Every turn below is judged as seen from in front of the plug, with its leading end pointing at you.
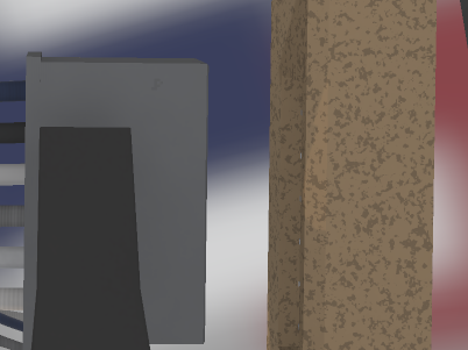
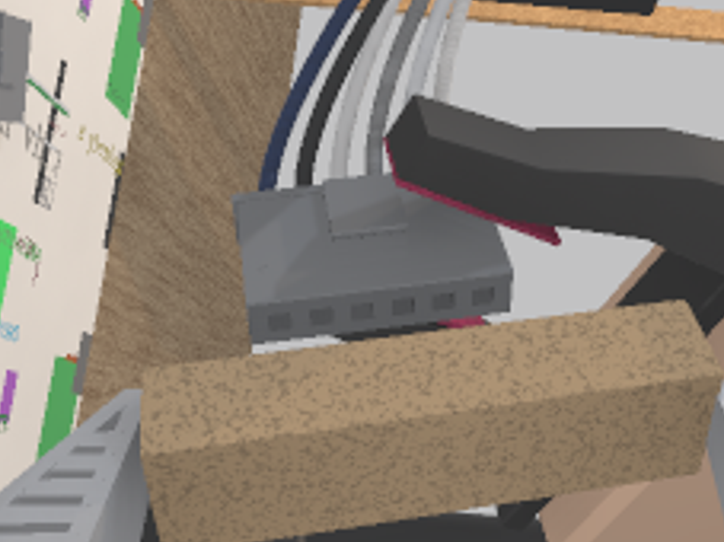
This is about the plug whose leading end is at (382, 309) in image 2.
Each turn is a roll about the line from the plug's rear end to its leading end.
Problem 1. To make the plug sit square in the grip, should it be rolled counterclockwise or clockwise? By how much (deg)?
Clockwise, 31 deg

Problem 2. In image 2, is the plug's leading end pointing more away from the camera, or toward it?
Toward
